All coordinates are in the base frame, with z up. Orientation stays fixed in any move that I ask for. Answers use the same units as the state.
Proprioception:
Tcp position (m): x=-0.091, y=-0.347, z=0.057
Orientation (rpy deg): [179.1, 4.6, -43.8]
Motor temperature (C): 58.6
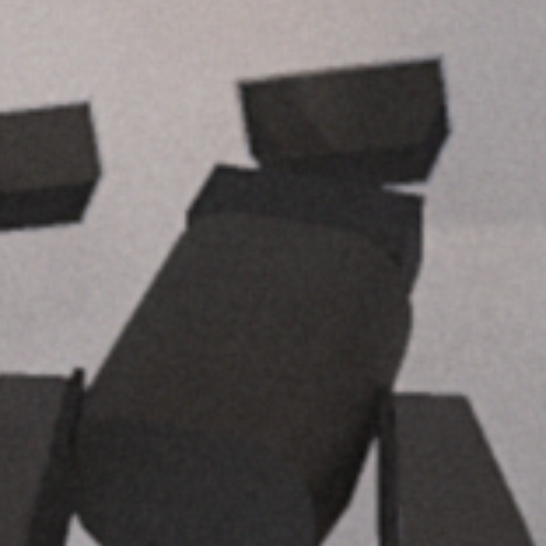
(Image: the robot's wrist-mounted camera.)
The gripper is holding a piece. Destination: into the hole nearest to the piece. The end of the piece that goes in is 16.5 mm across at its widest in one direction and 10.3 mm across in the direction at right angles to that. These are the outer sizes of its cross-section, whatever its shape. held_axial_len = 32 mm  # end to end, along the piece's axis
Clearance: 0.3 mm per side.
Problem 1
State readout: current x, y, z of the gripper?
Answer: x=-0.091, y=-0.347, z=0.057

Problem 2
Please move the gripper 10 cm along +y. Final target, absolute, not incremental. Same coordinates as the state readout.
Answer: x=-0.091, y=-0.247, z=0.057
